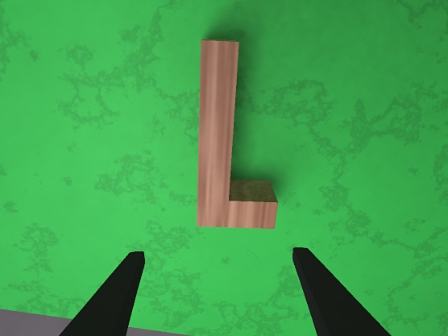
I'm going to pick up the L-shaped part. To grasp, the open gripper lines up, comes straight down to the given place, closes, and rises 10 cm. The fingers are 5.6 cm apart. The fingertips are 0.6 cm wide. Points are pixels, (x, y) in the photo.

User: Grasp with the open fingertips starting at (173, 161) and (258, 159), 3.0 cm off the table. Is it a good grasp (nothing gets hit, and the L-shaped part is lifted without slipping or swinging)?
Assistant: Yes.
